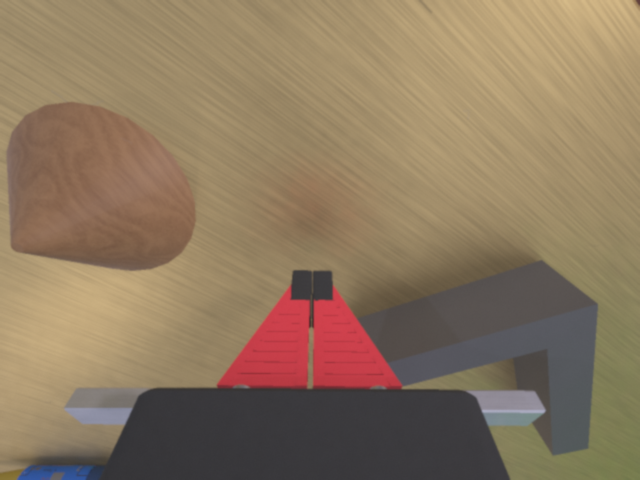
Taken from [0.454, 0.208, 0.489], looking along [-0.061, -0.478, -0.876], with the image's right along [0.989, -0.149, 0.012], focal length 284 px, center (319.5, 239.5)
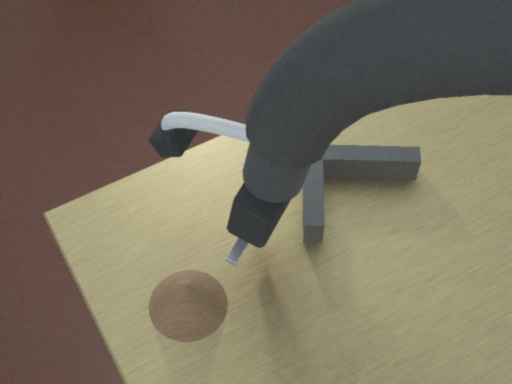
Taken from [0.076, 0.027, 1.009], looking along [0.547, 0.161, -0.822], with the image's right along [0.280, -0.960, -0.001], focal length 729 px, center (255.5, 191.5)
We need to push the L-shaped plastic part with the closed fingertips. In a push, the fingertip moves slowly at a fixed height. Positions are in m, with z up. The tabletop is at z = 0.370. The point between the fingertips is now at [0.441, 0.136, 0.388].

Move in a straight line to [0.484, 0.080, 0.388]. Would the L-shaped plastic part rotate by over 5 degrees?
Yes
